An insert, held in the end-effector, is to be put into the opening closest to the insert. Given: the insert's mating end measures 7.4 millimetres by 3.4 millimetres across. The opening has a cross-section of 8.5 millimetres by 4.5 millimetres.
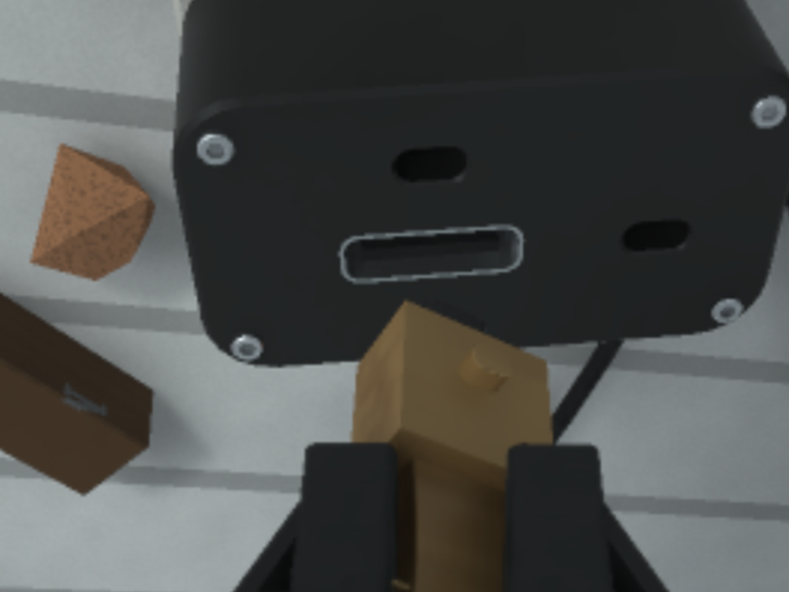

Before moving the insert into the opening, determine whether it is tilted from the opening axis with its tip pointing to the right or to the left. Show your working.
Tip at (451, 318)
30 mm back along its center line: (450, 565)
If it were straight, that would be at (494, 556)
The difference has a component of 44.3 px to the left
At about 12.09 px/mm, that's 44.3 / 12.09 = 3.7 mm
Its back end leans asin(3.7 / 30) = 7° that way, so its tip points to the right
Answer: Right

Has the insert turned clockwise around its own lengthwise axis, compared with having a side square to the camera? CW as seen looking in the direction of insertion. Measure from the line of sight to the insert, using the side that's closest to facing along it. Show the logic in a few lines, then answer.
Across its tip, its midline runs from (419, 304) to (483, 332)
Square to the camera, that would run from (415, 318) to (488, 318)
So it's rolled about 30° clockwise
Answer: Yes

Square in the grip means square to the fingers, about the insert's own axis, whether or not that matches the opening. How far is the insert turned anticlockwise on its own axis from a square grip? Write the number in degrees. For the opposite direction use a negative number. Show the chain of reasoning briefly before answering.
Across its tip, its midline runs from (419, 304) to (483, 332)
Square in the fingers, that would run from (415, 318) to (488, 318)
So it's rolled about 30° clockwise
Answer: -30

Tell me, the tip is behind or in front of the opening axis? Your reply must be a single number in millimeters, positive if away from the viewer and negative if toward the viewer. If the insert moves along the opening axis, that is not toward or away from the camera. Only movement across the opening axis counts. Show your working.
Tip at (451, 318), opening at (431, 166)
Gap along the axis ≈ 28.8 mm
Pushed straight in, it lands at (423, 156)
Its miss has a component of 11.5 px toward the viewer
Scale that way ≈ 7.25 px/mm
Offset = 11.5 / 7.25 = 1.6 mm
Answer: -1.6

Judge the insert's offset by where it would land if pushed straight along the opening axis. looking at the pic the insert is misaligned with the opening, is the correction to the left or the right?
to the right

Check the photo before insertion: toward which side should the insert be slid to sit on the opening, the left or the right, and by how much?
The right, 0.7 mm

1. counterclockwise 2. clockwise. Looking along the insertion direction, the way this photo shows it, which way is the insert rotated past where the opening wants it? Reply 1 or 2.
2

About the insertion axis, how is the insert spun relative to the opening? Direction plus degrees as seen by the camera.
CW 30°
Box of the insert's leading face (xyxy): [417, 298, 486, 338]
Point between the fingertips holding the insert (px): (451, 501)
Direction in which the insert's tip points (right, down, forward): [0.02, -0.74, 0.68]
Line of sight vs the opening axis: 34 deg
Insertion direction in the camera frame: [-0.10, -0.71, 0.70]
